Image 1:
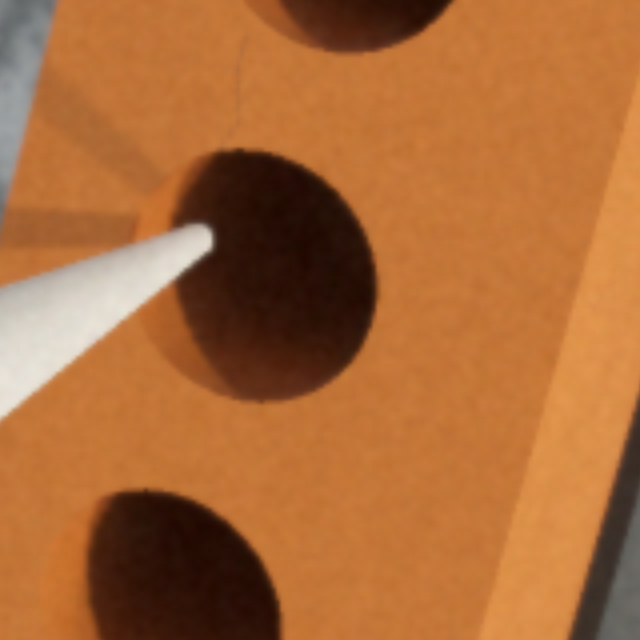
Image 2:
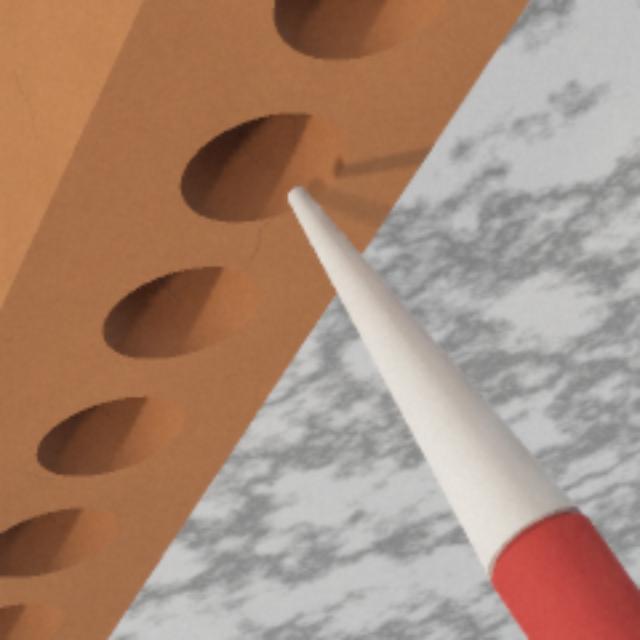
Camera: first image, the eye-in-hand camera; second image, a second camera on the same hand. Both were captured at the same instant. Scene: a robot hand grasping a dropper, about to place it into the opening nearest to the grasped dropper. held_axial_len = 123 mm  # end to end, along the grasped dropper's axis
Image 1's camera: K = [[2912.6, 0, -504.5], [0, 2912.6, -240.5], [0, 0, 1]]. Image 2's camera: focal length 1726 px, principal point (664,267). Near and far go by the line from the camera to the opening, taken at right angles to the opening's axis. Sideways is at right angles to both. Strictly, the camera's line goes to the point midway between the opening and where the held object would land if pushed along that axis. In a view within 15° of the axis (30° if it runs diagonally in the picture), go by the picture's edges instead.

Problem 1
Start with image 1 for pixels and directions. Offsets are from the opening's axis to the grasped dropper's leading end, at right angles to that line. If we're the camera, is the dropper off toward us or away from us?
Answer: away from us

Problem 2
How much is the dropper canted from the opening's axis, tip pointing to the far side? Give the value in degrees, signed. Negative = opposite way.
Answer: -11

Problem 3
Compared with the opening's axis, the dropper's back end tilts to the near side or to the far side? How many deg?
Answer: 11 deg to the far side

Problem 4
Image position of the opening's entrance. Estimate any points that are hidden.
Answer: (249,275)

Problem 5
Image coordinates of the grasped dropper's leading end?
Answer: (198,238)

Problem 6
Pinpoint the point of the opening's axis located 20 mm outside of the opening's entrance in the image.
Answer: (159,327)

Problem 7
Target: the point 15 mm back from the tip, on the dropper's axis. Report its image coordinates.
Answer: (97,293)

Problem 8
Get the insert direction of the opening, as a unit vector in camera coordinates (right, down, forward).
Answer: [0.51, -0.01, 0.86]

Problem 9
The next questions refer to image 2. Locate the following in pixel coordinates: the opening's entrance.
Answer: (266,169)

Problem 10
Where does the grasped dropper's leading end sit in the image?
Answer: (296,194)

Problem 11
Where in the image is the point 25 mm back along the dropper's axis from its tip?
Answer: (412,363)

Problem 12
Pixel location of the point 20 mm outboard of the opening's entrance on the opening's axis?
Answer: (325,324)

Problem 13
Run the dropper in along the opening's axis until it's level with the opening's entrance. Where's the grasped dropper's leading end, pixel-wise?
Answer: (291,180)

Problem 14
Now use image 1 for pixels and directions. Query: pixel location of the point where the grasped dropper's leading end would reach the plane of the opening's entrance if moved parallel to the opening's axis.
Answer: (206,234)

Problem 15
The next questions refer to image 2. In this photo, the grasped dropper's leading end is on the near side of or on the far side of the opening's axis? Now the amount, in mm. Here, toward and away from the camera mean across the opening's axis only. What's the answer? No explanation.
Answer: 3.6 mm to the far side

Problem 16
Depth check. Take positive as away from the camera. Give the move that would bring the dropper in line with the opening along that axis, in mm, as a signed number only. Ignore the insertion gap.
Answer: -3.6
